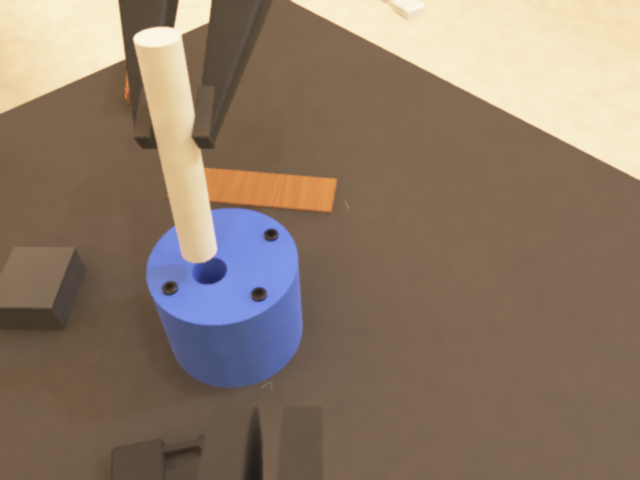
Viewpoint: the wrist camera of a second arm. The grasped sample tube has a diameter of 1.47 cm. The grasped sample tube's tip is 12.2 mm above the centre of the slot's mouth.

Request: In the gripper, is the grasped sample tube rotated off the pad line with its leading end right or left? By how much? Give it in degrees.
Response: left, 3°

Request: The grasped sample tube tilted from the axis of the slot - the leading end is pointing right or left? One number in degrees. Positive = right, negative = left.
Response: -2

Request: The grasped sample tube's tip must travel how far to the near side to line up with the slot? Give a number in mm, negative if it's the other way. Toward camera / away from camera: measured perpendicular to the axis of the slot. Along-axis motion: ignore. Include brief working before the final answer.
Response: Leading end at x=199, y=252, slot at x=209, y=270
Gap along the axis ≈ 12.2 mm
Pushed straight in, it lands at x=204, y=270
Its miss has a component of 1.6 px to the far side
Scale that way ≈ 1.75 px/mm
Offset = 1.6 / 1.75 = 0.9 mm
=> 0.9

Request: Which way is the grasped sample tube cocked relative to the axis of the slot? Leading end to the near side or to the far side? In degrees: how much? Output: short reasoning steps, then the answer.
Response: Leading end at x=199, y=252
50 mm back along its center line: x=180, y=152
If it were straight, that would be at x=176, y=162
The difference has a component of 8.8 px to the far side
At about 1.76 px/mm, that's 8.8 / 1.76 = 5.0 mm
Its tail end leans asin(5.0 / 50) = 6° that way, so its leading end points to the near side
=> near side, 6°

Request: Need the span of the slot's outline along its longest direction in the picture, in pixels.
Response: 36 px

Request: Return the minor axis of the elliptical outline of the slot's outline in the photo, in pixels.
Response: 27 px

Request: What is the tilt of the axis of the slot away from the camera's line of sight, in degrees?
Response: 40°

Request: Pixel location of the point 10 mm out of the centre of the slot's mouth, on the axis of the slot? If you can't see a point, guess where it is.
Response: x=205, y=256

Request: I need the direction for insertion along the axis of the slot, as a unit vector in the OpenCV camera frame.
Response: [0.02, 0.66, 0.75]

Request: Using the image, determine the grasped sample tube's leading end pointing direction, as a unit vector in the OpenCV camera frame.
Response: [0.01, 0.74, 0.67]

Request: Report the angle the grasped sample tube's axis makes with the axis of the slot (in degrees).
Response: 6°
